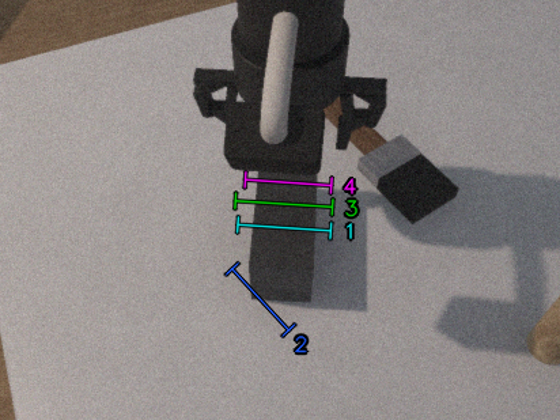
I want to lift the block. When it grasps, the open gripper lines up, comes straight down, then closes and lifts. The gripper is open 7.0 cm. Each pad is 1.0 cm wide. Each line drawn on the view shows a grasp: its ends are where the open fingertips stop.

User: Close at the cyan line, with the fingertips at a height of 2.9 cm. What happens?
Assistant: It's held firmly, and lifts cleanly.
